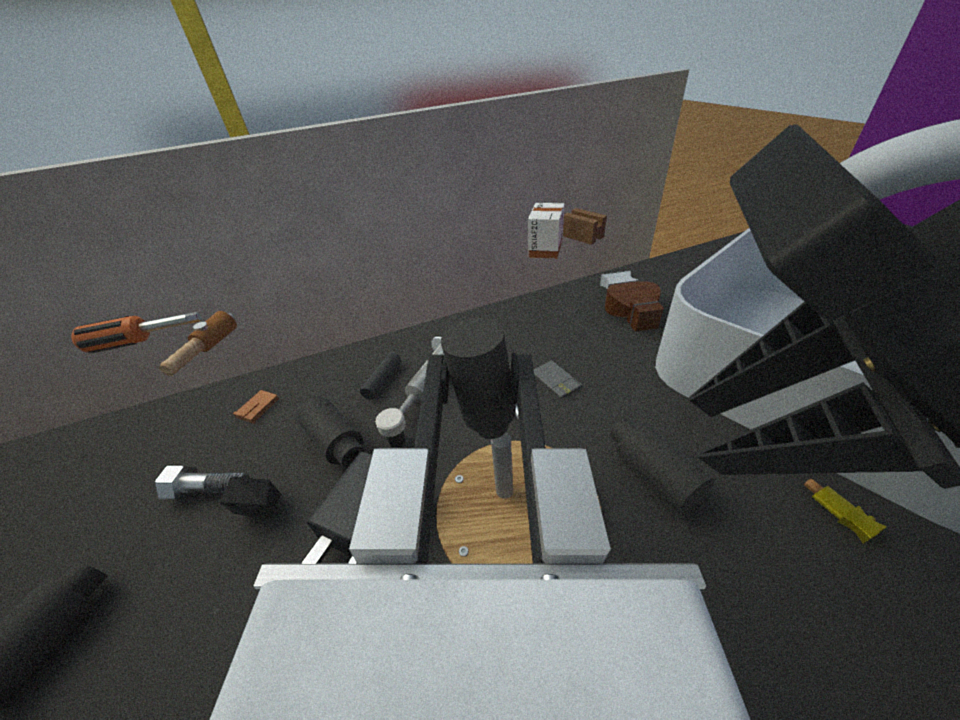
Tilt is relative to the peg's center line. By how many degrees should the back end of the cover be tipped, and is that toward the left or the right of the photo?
5°, toward the right.
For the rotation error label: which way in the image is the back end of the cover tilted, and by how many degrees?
Left, 5°
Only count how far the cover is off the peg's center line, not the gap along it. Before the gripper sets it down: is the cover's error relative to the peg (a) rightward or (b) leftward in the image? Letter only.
b
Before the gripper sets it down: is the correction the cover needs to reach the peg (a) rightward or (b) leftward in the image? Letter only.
a
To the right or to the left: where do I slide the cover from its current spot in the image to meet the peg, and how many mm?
To the right, 4 mm
